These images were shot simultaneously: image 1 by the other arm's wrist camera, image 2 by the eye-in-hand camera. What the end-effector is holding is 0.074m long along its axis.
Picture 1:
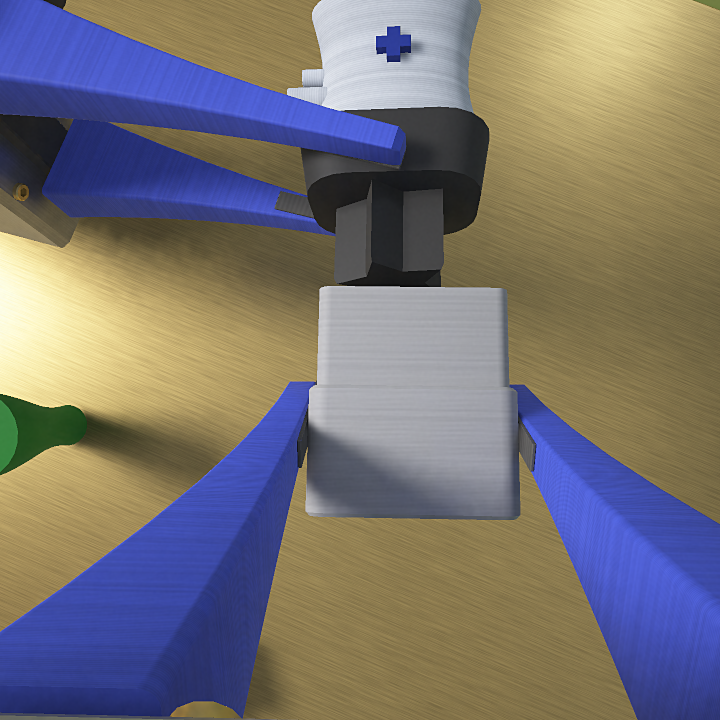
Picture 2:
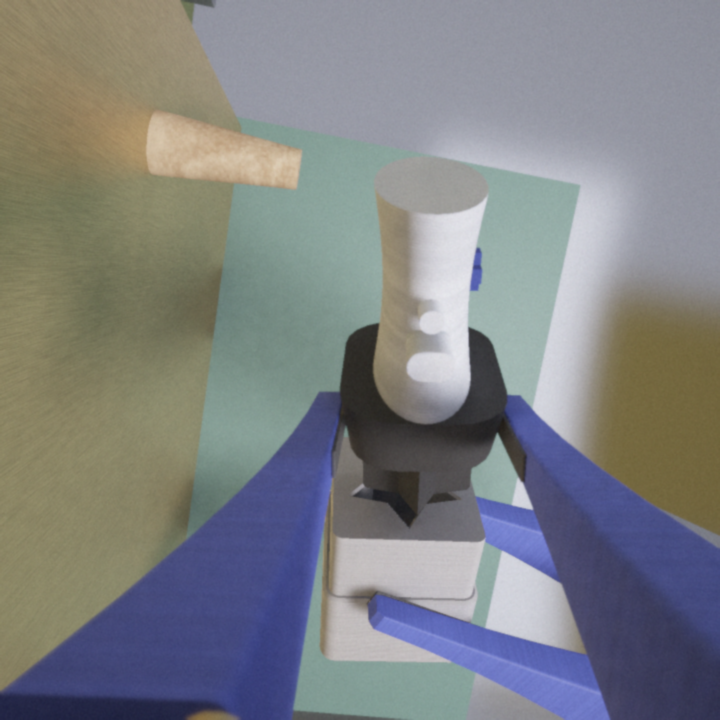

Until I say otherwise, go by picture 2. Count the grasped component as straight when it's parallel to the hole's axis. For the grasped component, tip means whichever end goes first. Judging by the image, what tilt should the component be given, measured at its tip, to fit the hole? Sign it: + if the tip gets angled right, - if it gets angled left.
-4°
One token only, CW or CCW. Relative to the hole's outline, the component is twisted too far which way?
CW
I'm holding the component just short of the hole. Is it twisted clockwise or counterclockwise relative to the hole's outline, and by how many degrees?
Clockwise, 4 degrees.
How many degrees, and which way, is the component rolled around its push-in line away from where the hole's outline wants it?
4° clockwise.
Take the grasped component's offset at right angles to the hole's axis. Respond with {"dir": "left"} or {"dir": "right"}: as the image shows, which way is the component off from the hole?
{"dir": "right"}
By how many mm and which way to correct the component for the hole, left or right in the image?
2.7 mm left
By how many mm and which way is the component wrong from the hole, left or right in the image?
2.7 mm right
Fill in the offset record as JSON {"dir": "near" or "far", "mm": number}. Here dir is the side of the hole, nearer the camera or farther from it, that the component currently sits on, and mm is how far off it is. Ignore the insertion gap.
{"dir": "near", "mm": 3.2}
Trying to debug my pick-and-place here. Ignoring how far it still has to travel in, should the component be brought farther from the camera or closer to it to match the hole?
Farther
